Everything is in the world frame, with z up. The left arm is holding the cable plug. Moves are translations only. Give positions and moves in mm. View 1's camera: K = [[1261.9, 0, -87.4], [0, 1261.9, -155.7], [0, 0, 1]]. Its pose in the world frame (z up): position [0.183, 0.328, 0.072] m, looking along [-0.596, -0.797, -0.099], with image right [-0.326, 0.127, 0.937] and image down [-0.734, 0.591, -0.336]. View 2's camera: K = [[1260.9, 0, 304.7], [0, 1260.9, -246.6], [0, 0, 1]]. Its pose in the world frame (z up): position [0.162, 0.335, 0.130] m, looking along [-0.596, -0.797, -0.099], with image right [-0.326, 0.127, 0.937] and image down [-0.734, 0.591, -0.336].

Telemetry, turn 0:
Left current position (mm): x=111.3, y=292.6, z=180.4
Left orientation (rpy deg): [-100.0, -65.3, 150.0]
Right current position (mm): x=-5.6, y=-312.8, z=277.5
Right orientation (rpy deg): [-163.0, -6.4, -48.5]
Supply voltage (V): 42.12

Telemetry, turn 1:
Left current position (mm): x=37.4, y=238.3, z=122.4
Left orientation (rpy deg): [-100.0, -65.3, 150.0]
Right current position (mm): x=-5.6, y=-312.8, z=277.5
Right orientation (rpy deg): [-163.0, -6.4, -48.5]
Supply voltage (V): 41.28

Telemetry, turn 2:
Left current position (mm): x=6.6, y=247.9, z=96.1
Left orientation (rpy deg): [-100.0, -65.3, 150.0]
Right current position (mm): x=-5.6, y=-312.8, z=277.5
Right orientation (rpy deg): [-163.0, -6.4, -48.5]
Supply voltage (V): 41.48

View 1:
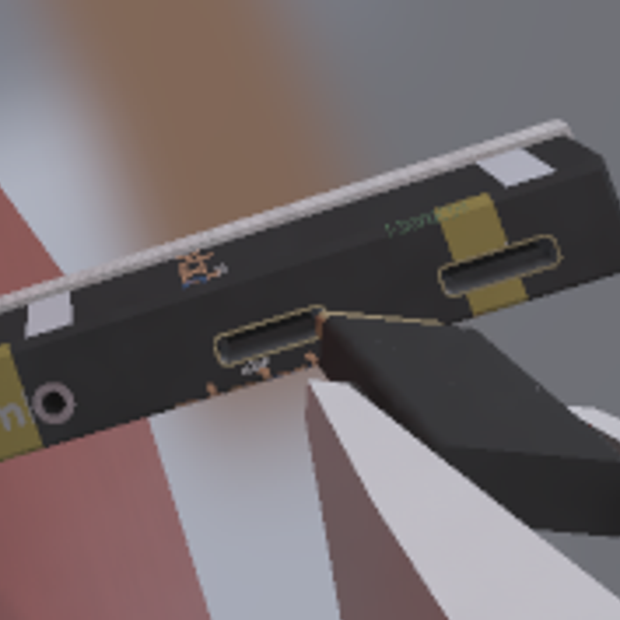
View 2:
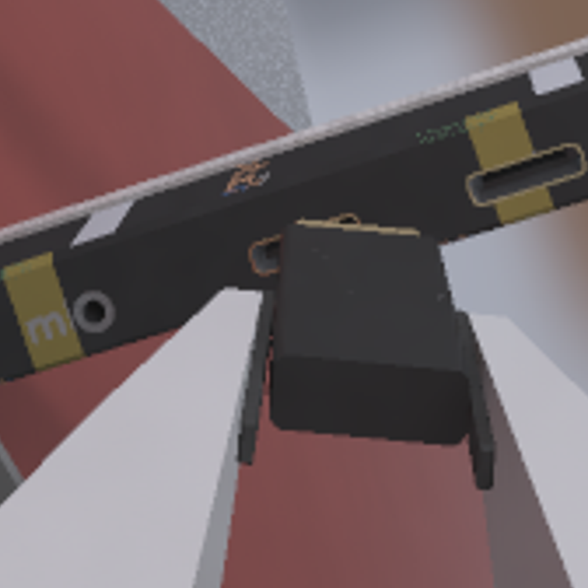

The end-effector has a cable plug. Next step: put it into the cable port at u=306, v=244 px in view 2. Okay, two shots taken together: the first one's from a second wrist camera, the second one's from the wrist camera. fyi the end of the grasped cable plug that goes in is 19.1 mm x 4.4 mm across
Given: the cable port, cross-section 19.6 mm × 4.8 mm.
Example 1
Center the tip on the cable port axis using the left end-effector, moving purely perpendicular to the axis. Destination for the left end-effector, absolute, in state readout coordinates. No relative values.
x=0.0, y=253.1, z=81.8

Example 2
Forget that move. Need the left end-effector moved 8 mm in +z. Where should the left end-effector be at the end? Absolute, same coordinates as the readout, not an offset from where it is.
x=6.6, y=247.9, z=104.1
